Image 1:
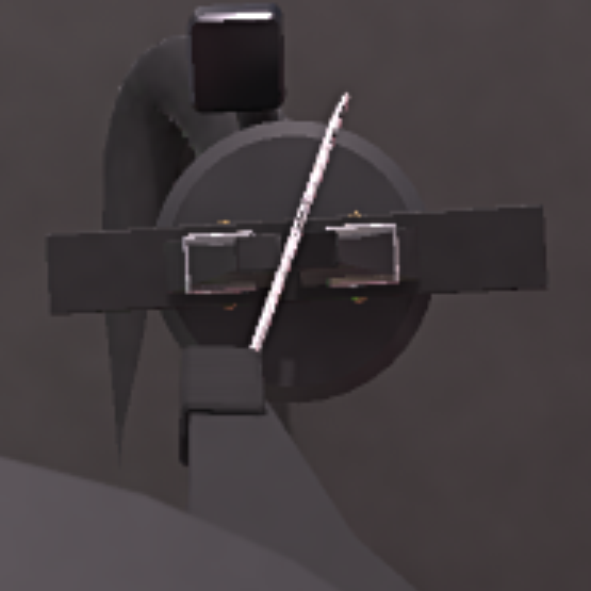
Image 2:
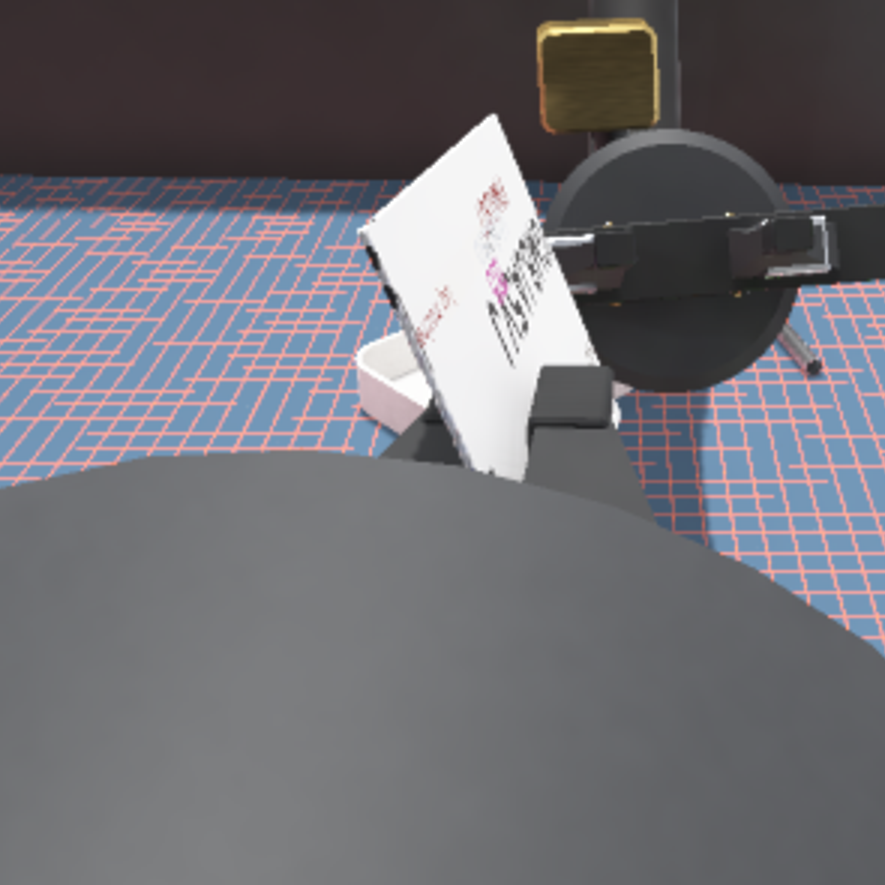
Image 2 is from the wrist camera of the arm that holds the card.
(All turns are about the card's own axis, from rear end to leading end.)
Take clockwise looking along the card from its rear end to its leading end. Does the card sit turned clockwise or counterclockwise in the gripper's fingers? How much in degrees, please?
23° counterclockwise

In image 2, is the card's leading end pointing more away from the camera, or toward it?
Away

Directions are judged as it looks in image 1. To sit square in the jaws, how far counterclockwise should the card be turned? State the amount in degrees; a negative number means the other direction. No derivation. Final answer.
23
